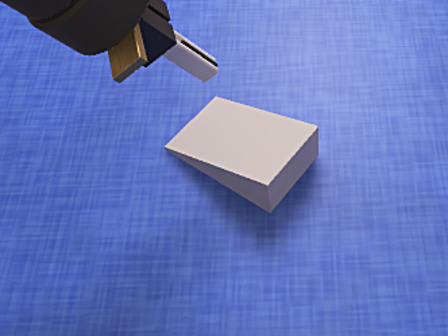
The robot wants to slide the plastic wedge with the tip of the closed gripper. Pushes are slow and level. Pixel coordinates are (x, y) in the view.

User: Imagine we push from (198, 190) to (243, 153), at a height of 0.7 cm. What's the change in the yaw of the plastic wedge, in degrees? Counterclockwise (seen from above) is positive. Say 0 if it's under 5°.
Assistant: -21
